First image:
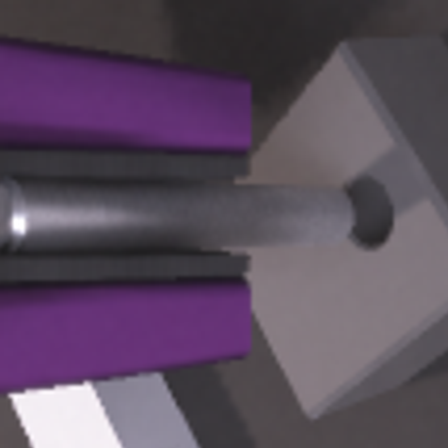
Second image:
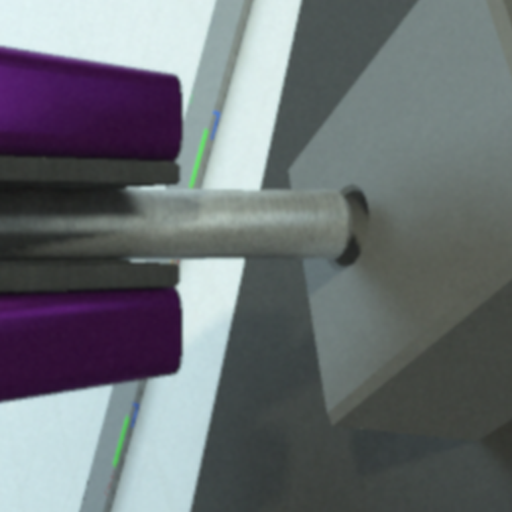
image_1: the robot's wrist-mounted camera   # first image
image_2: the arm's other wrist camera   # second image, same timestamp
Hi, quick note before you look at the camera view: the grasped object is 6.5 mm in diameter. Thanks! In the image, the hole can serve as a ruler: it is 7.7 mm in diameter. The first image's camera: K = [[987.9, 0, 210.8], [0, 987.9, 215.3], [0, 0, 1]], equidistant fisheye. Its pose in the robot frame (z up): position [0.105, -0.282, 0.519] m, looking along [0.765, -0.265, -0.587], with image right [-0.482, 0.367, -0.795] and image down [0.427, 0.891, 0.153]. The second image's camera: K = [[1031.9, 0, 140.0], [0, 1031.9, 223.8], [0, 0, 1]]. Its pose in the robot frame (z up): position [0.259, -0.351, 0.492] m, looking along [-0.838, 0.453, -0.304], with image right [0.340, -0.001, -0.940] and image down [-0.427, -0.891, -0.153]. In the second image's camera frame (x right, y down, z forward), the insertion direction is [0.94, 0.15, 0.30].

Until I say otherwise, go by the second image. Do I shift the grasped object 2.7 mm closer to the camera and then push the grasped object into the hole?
No. That move goes the wrong way. Tilt the grasped object's back end 9° up in the image and 5° closer to the camera, pivoting on its leading end. Move the grasped object 2.7 mm farther from the camera. Then push it straight in.
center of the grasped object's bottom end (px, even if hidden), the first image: (335, 215)
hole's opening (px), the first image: (365, 212)
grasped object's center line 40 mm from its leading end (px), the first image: (24, 215)
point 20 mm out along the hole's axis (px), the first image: (222, 243)
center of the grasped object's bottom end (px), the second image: (341, 224)
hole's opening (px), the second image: (345, 227)
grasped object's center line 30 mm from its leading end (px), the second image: (27, 224)
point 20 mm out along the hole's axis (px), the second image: (156, 195)
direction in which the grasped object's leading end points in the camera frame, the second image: [0.98, 0.00, 0.21]
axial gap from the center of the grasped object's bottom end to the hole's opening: 2.0 mm
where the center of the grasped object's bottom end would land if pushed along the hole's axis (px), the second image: (359, 227)
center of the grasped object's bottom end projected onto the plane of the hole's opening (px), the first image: (348, 213)

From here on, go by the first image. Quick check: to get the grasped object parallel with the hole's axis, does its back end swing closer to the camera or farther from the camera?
farther

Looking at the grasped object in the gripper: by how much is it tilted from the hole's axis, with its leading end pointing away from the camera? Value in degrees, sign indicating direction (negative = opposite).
7
